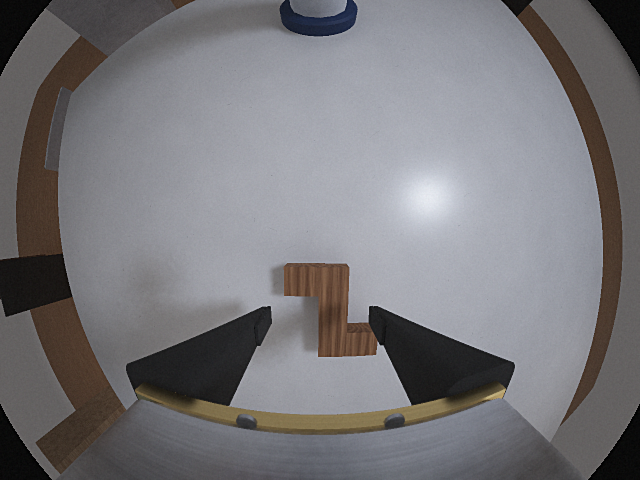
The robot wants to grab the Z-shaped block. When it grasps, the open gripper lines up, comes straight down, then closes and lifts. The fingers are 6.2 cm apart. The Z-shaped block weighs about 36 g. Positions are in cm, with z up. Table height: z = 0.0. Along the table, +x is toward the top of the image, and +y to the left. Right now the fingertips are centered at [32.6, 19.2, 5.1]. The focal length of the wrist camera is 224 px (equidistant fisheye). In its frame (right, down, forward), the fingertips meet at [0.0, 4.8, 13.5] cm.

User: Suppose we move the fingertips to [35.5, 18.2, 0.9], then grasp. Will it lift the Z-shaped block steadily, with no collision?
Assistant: No

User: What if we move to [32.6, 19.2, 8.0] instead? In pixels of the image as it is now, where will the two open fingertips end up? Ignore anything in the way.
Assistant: [260, 335] and [380, 334]

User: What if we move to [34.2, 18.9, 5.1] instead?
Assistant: [274, 291] and [373, 291]

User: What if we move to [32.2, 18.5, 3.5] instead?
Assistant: [286, 312] and [373, 311]

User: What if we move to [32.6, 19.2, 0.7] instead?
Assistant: [282, 295] and [357, 295]

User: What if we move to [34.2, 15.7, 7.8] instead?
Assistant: [329, 307] and [441, 300]

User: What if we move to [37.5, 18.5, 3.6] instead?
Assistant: [284, 237] and [376, 237]

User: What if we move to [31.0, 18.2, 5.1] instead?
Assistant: [288, 337] and [381, 335]
